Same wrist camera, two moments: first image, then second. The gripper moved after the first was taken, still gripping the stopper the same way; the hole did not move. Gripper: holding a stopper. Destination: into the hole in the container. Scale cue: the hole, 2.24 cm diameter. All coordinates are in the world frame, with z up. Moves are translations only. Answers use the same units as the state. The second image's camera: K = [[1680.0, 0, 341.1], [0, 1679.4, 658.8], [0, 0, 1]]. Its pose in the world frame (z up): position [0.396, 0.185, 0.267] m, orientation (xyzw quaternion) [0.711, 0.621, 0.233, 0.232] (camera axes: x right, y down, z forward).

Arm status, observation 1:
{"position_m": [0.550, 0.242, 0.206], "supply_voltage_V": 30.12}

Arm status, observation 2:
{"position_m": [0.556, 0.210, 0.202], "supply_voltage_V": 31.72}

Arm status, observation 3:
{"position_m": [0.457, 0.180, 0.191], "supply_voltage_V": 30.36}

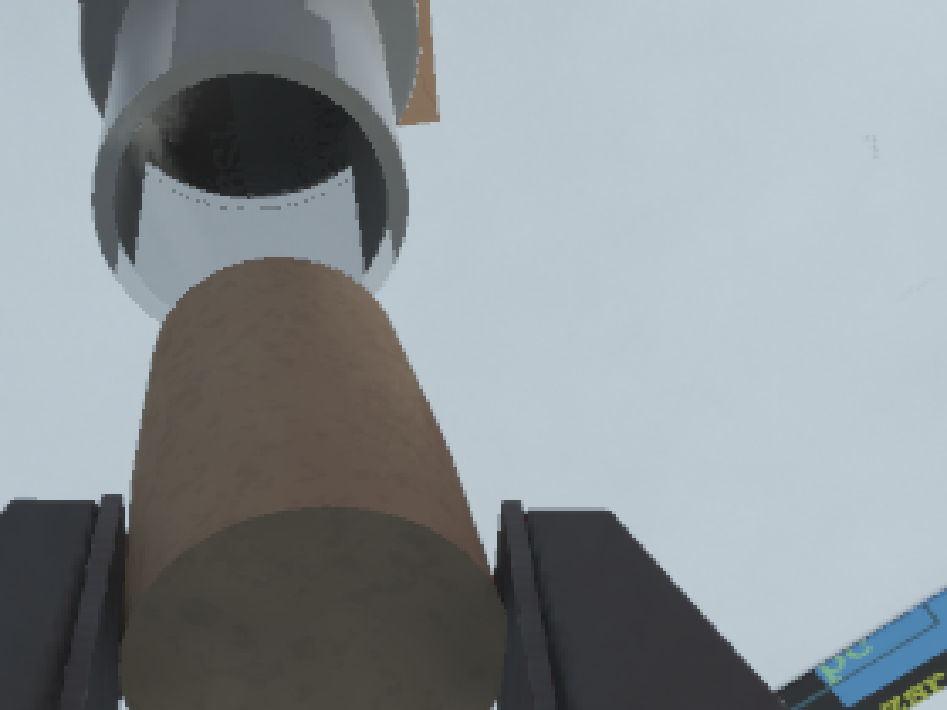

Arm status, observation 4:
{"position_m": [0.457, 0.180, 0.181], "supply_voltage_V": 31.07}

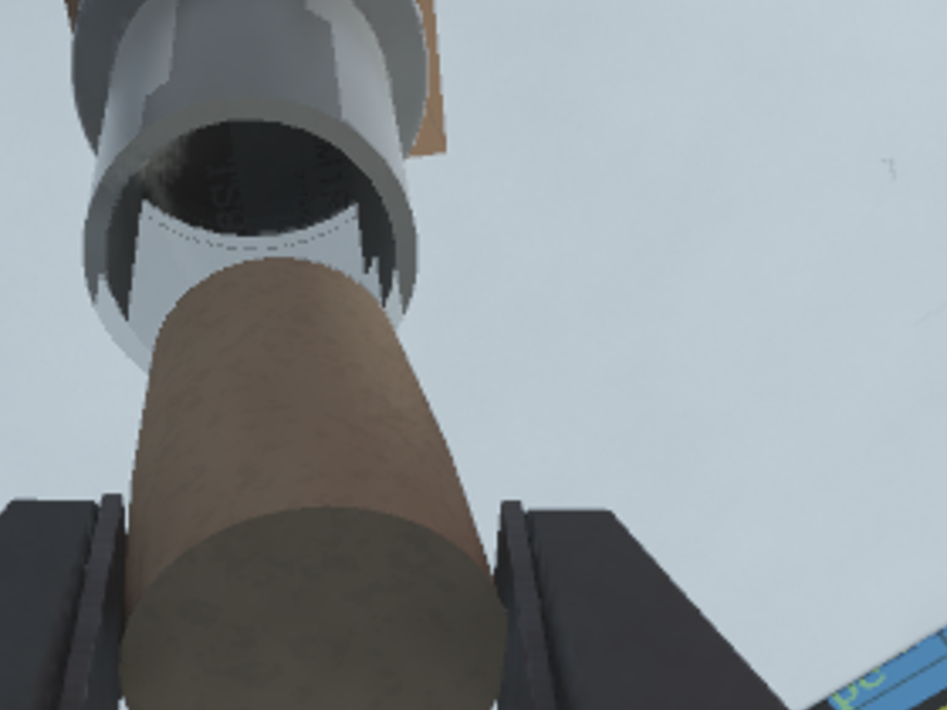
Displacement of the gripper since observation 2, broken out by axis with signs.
[-0.099, -0.030, -0.021]
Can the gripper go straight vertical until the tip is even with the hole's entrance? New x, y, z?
[0.457, 0.180, 0.170]
